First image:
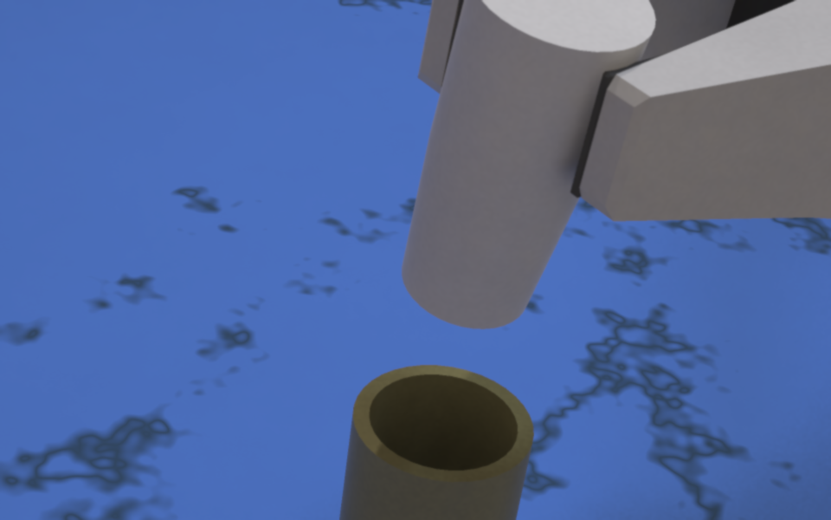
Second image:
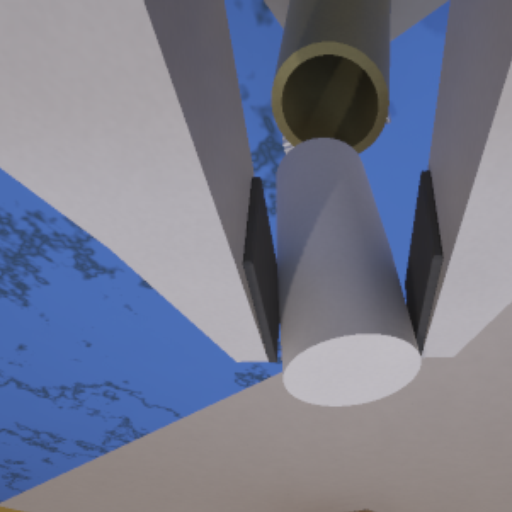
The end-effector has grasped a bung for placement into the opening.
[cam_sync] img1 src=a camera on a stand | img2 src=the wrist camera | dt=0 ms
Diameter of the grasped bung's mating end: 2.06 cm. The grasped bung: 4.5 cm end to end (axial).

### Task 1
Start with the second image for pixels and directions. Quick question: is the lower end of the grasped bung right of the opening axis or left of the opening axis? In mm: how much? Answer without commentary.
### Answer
0 mm
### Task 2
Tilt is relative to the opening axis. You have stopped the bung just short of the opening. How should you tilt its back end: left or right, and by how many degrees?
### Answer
Left, 11°
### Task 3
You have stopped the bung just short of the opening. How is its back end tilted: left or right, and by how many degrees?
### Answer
Right, 11°
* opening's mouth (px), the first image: (443, 420)
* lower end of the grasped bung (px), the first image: (465, 282)
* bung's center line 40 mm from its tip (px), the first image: (550, 34)
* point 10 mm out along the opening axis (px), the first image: (453, 364)
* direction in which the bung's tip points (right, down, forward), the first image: [-0.23, 0.73, 0.65]
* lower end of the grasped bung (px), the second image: (320, 179)
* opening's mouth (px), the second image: (329, 107)
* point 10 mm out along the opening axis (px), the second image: (326, 136)
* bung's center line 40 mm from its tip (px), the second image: (347, 346)
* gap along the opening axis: 24 mm
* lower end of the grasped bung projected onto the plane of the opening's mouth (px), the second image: (328, 107)
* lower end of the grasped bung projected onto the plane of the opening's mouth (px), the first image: (442, 418)
